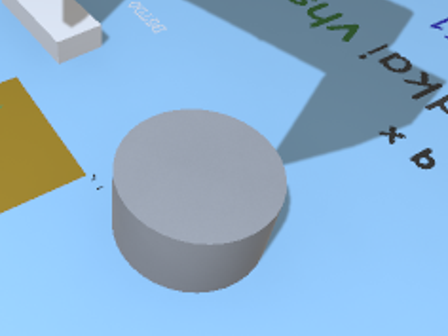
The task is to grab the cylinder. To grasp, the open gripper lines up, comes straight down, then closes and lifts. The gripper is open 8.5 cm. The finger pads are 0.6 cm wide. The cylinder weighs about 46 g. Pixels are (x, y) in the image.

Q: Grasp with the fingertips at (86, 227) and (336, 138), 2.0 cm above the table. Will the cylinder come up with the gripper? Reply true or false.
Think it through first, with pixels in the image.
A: Way in: clear.
The fingers overlap it by 0.6 cm from their tips.
Width at the pads: 4.9 cm
Once gripped, the pads press on it head-on.
Weight: about 46 g
Center of mass: (193, 197), 0.2 cm horizontally from the middle of where it's gripped
The pads can hold that.
Answer: true
